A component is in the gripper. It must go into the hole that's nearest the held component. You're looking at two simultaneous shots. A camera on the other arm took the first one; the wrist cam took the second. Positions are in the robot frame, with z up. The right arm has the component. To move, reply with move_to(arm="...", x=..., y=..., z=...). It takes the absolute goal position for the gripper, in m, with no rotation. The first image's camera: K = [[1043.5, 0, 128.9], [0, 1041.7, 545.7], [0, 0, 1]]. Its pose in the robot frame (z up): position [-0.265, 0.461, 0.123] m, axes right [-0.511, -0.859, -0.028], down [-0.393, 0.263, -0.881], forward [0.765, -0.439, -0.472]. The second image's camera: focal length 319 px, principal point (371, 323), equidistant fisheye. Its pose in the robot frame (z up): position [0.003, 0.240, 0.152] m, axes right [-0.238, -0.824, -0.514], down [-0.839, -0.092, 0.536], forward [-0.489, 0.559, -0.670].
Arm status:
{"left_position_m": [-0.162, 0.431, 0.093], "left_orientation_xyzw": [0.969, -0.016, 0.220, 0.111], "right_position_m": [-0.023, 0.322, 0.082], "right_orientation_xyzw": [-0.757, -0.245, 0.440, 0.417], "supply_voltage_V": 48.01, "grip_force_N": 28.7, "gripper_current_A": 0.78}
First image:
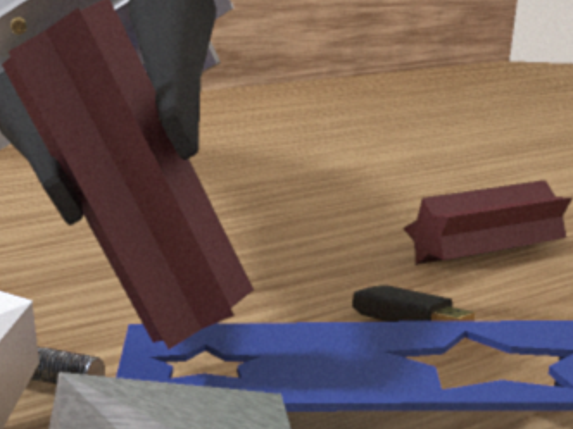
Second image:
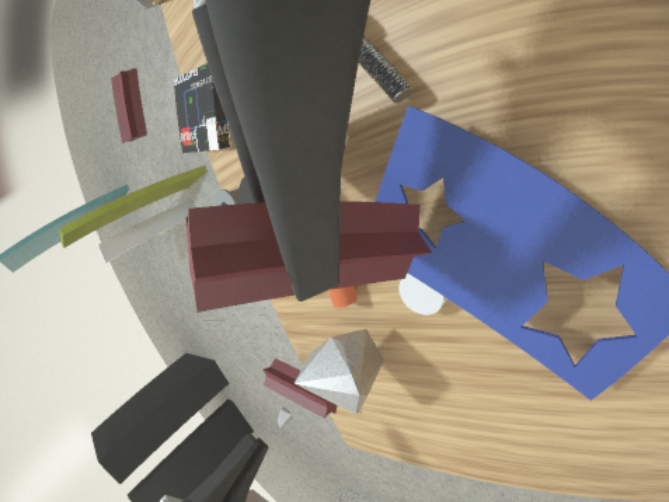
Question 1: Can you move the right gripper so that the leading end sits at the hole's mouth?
move_to(arm="right", x=-0.016, y=0.316, z=0.067)
